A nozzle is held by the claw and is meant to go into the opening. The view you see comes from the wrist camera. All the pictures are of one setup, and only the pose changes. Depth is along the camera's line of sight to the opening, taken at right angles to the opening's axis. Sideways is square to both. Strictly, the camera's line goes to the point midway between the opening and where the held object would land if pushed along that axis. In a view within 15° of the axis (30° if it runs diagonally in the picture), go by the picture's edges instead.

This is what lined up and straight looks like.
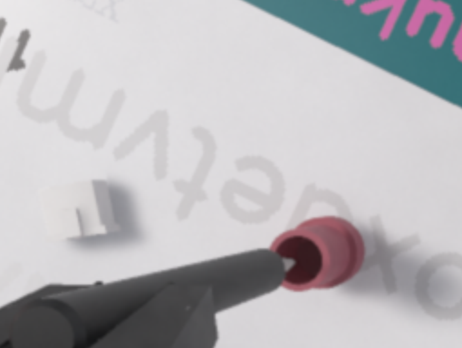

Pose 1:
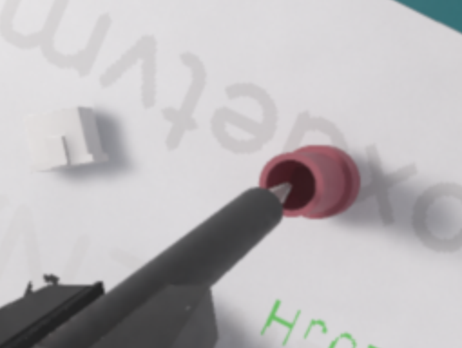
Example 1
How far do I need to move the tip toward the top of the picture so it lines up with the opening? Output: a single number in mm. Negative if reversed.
0.0

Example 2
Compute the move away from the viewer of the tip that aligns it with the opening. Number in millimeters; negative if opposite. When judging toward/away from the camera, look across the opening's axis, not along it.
0.0

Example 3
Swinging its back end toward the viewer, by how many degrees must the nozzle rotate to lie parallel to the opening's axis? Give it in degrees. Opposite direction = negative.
2
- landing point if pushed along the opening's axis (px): [290, 185]
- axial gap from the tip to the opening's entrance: 1.4 mm

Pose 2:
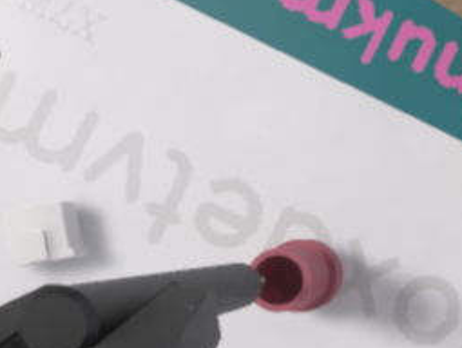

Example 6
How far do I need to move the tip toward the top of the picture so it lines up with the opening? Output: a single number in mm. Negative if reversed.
-0.7

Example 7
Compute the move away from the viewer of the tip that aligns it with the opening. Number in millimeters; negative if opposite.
-3.4

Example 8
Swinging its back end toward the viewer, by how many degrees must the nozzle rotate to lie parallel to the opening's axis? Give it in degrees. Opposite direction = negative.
-2
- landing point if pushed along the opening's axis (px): [263, 279]
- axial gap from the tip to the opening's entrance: 1.1 mm

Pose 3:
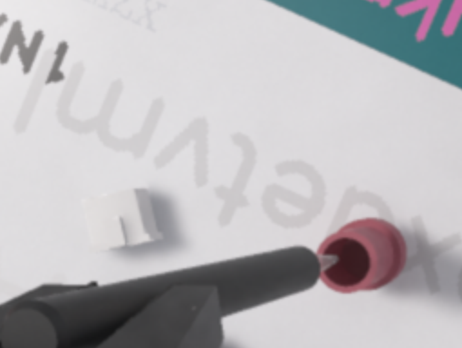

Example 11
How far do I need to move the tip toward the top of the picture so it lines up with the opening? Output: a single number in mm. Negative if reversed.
-1.6

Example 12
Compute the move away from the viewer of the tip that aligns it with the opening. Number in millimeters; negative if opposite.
-0.3

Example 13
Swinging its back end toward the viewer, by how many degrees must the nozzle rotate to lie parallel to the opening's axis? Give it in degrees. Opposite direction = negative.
8
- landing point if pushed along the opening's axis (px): [342, 256]
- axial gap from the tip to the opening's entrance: 6.3 mm

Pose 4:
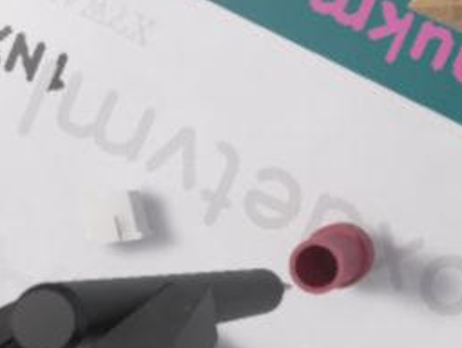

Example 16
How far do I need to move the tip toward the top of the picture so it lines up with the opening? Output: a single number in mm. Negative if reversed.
1.6

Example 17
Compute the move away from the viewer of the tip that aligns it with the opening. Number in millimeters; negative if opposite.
2.4

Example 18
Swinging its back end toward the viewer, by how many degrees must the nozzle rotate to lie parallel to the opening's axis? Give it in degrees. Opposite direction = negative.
-4
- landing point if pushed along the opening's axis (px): [326, 268]
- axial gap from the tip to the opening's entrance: 29.4 mm

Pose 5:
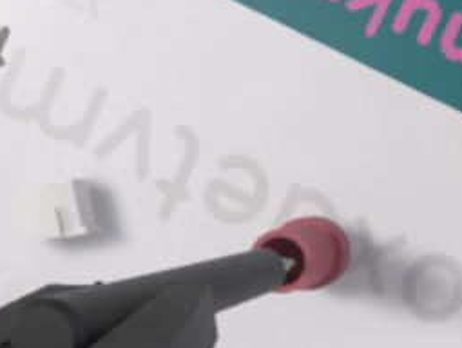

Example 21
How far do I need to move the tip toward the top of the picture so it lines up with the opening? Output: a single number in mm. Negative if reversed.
0.9

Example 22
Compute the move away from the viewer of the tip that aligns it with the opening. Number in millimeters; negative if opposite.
2.7

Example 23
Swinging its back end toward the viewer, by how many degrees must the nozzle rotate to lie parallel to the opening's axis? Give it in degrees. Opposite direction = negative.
0
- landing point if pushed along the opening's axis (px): [292, 262]
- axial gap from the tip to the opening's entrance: 0.2 mm

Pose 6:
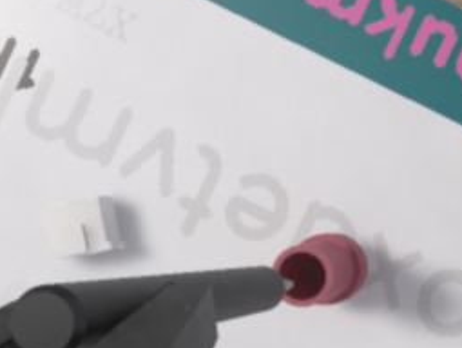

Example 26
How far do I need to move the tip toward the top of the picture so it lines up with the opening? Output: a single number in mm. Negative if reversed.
1.1

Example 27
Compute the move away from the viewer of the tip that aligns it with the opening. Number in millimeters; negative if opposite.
-0.9

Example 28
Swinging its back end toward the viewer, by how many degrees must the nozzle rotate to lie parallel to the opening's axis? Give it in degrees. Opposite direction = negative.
-1
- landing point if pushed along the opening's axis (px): [299, 281]
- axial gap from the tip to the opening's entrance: 6.2 mm

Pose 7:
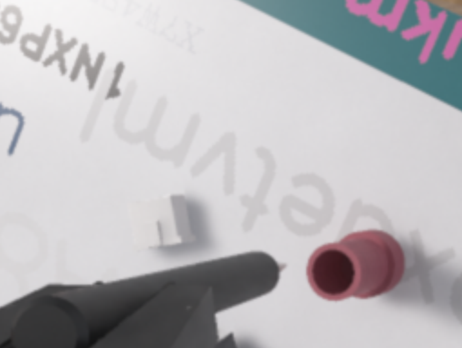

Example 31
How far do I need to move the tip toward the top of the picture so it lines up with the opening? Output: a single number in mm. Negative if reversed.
-4.4

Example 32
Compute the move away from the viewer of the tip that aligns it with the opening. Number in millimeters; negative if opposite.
-1.4

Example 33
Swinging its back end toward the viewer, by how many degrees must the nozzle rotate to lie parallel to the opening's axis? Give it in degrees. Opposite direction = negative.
-11
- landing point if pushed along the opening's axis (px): [324, 257]
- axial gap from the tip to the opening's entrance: 20.5 mm
